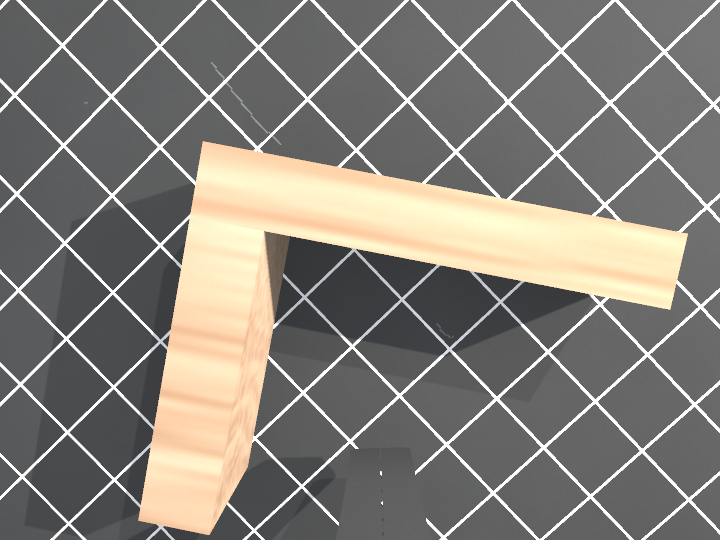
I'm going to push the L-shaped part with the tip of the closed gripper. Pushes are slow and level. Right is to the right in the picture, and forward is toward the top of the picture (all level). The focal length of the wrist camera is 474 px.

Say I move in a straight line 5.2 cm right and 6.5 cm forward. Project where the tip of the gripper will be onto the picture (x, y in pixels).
(617, 170)

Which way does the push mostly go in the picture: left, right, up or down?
up

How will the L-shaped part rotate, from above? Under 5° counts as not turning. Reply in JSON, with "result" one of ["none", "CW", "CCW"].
{"result": "CCW"}
